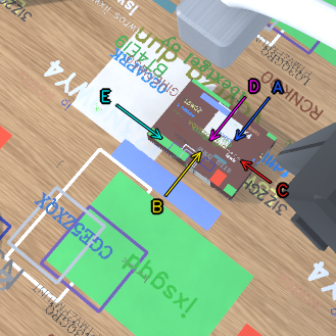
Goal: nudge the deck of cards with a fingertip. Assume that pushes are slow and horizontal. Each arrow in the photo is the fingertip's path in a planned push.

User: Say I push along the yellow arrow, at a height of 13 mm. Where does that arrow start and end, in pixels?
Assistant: From (165, 195) to (200, 152)

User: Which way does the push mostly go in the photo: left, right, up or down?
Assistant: up

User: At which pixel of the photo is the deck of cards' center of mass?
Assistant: (211, 139)

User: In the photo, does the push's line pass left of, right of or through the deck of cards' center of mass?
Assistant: Through it

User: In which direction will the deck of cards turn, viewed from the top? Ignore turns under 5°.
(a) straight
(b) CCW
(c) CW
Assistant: a
